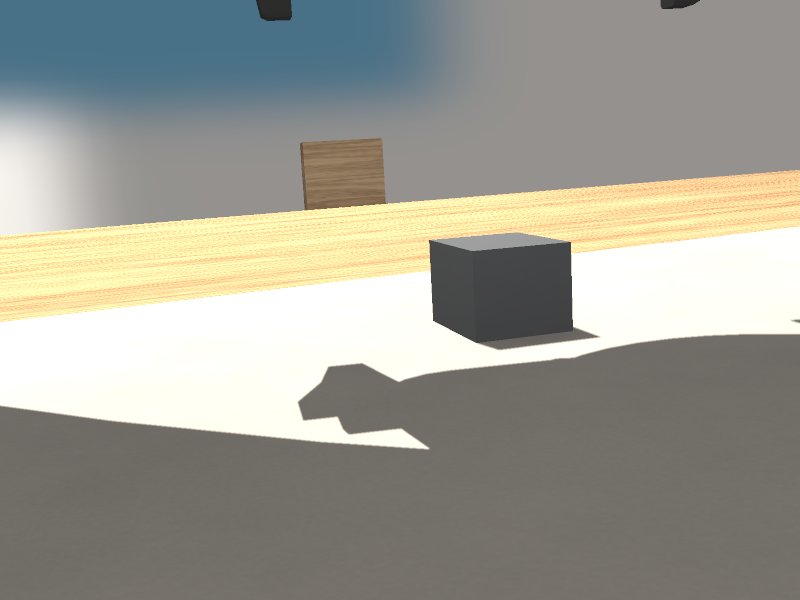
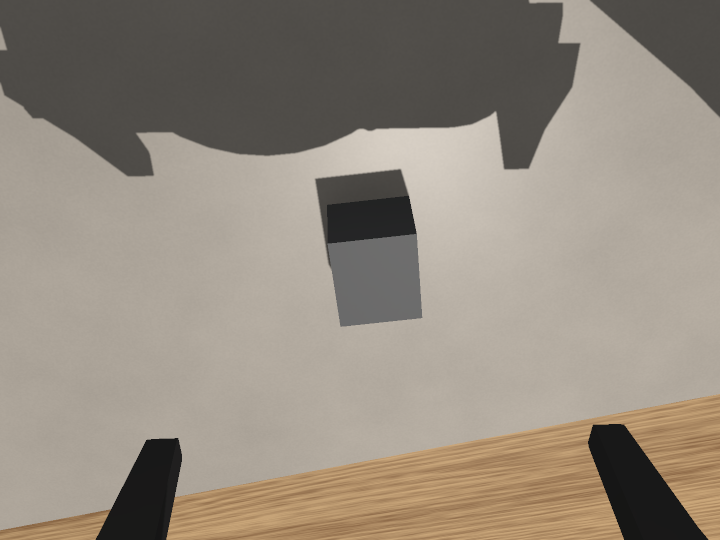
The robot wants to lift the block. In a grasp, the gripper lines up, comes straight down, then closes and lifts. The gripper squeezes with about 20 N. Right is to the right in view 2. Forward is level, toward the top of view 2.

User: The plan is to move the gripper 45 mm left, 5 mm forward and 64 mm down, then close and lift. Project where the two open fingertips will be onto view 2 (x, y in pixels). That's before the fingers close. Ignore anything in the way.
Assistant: (50, 254) and (360, 247)

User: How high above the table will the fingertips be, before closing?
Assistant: 4 mm

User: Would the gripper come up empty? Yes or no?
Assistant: Yes

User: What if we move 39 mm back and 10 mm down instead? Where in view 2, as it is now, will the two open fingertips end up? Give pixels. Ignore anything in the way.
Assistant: (210, 520) and (547, 508)

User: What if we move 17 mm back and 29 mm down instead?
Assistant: (209, 402) and (542, 392)

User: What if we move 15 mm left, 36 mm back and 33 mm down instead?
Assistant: (165, 441) and (473, 431)

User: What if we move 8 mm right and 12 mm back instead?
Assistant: (226, 482) and (616, 468)

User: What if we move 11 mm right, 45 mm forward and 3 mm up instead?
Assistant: (202, 274) and (712, 262)

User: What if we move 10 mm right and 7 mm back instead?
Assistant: (234, 466) and (631, 453)
